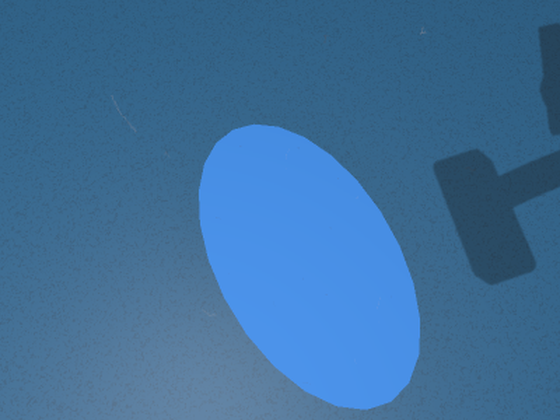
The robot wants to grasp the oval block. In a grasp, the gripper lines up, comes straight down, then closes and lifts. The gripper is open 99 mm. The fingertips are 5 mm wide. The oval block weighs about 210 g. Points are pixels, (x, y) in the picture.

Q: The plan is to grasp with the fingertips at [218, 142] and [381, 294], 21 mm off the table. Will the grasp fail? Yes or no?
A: Yes
